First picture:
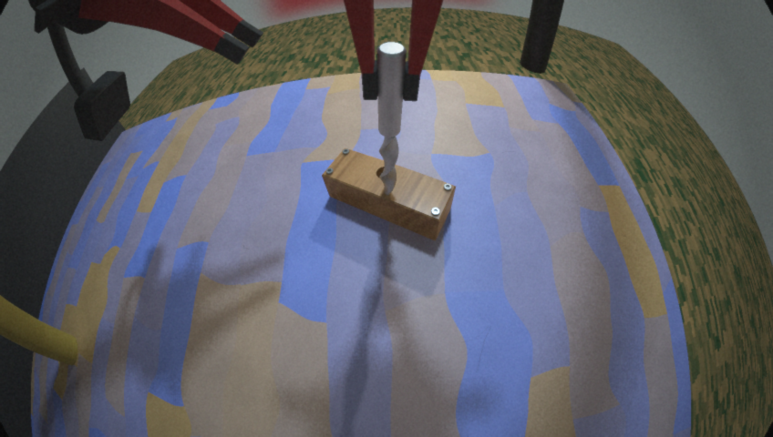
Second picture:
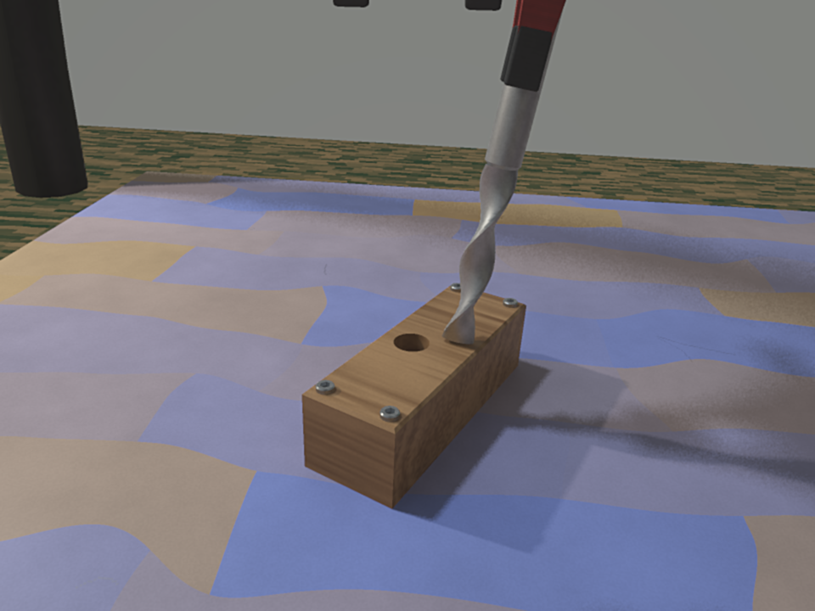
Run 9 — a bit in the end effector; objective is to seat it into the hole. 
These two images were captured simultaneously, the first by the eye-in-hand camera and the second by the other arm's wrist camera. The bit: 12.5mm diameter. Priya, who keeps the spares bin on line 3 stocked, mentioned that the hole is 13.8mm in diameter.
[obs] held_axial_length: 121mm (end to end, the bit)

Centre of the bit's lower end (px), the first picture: (387, 188)
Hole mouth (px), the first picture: (384, 172)
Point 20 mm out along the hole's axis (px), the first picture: (382, 155)
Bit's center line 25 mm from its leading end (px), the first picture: (388, 170)
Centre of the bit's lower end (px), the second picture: (457, 339)
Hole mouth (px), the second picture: (411, 342)
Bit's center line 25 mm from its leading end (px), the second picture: (473, 279)
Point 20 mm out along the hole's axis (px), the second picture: (414, 294)
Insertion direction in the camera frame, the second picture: [-0.04, 0.89, 0.45]
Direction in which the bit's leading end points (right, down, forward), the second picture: [-0.19, 0.90, 0.39]
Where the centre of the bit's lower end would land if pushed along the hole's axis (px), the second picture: (457, 341)
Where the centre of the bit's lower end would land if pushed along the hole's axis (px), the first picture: (387, 189)
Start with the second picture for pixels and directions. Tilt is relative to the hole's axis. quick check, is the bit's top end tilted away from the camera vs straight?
yes
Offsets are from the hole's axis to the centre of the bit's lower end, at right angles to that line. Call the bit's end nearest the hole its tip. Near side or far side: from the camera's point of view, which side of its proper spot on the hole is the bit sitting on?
Far side
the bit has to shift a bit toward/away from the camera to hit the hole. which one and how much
toward, 2.9 mm
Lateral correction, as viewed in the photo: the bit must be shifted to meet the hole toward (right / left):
Left
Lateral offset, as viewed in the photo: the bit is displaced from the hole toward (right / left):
Right
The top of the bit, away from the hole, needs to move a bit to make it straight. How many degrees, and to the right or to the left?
9° to the left
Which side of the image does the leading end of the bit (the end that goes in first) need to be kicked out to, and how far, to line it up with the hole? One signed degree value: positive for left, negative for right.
-9°
